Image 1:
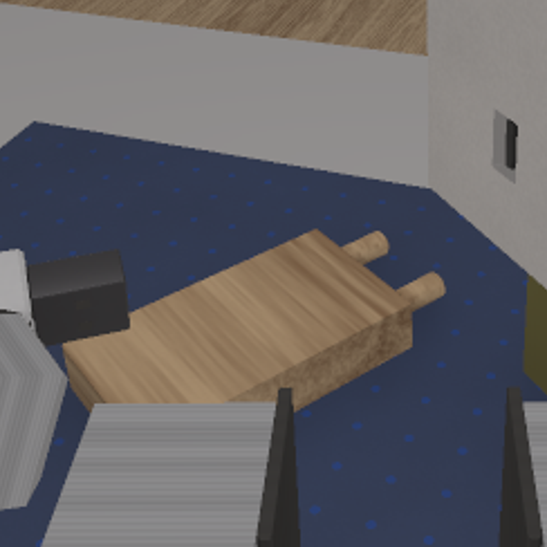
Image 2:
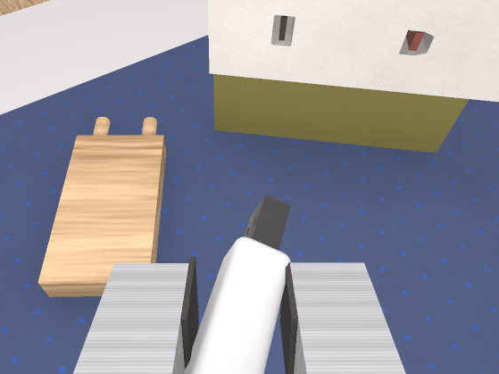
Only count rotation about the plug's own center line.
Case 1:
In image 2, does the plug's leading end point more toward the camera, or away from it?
away
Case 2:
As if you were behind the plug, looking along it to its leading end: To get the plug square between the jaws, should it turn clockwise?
no
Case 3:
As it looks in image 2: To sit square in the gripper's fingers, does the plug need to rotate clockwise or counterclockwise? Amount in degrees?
18.2 degrees counterclockwise
